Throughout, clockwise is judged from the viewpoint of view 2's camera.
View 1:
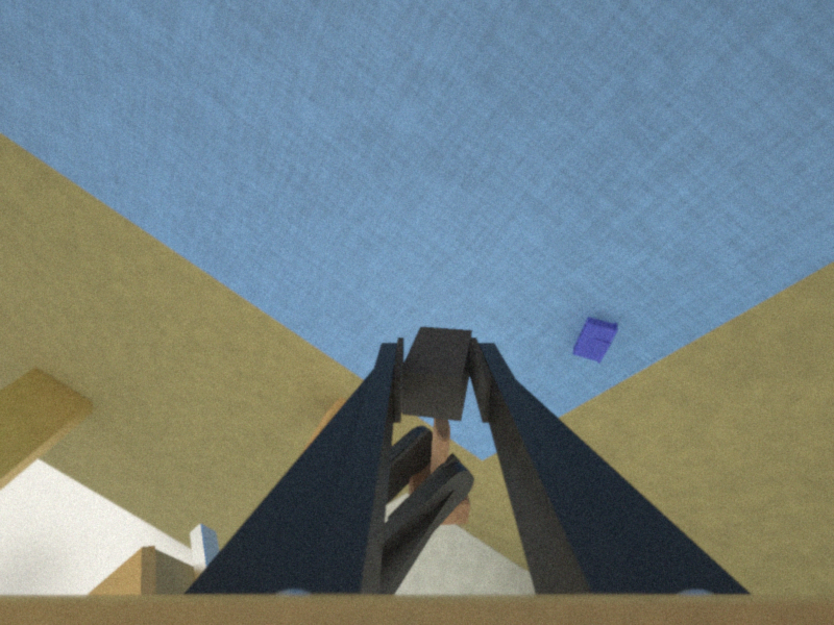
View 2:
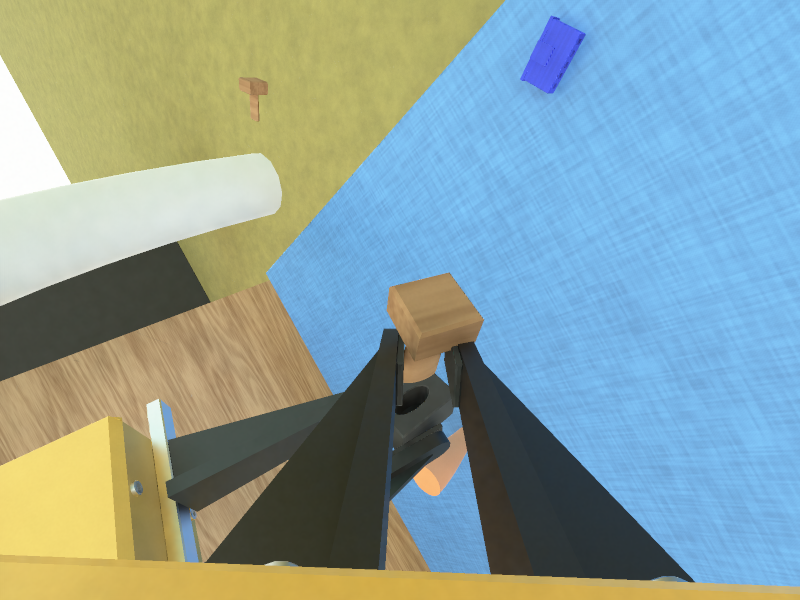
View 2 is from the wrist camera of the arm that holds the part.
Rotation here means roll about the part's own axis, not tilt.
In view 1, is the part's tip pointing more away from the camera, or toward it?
Toward
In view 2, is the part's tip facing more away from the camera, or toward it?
Away
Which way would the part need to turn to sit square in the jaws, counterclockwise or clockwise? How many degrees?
Clockwise, 26°
